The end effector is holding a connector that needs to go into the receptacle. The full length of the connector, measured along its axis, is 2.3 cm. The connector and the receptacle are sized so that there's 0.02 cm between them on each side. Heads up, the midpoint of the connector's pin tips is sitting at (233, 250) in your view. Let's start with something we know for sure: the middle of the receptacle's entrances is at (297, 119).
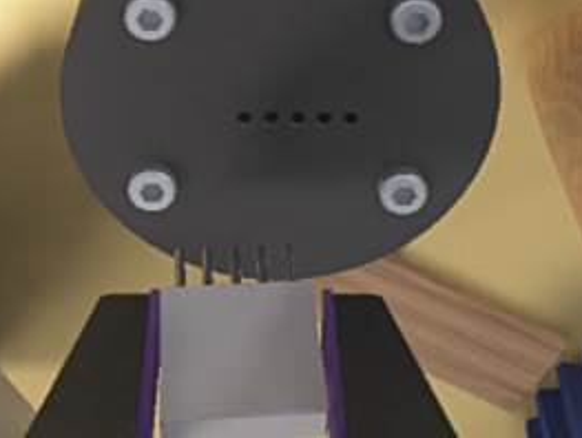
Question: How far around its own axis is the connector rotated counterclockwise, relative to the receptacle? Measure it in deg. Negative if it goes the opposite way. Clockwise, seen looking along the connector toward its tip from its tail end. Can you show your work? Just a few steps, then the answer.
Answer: Across its tip, its midline runs from (174, 253) to (292, 247)
Matched to the receptacle, that would run from (174, 252) to (292, 248)
So it's rolled about 1° counterclockwise
Answer: 1
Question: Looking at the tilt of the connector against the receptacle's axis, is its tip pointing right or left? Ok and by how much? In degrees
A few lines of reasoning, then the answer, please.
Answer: Tip at (233, 250)
20 mm back along its center line: (242, 400)
If it were straight, that would be at (232, 382)
The difference has a component of 9.4 px right
At about 8.95 px/mm, that's 9.4 / 8.95 = 1.1 mm
Its tail end leans asin(1.1 / 20) = 3° that way, so its tip points left
Answer: left, 3 deg
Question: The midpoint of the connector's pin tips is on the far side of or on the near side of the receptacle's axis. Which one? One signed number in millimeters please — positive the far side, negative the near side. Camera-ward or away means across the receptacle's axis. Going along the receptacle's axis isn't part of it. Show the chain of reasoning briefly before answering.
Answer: Tip at (233, 250), receptacle at (297, 119)
Gap along the axis ≈ 7.5 mm
Pushed straight in, it lands at (234, 210)
Its miss has a component of 89.2 px to the far side
Scale that way ≈ 6.28 px/mm
Offset = 89.2 / 6.28 = 14.2 mm
Answer: 14.2
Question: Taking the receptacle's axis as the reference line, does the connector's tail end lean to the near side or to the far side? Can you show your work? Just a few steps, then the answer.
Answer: If it were straight, the connector would be seen about 42° from end-on
It's seen about 50° from end-on
Its tail end leans 50 - 42 = 8° to the far side, so its tip points to the near side
Answer: far side
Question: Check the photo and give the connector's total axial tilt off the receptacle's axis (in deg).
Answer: 9 deg
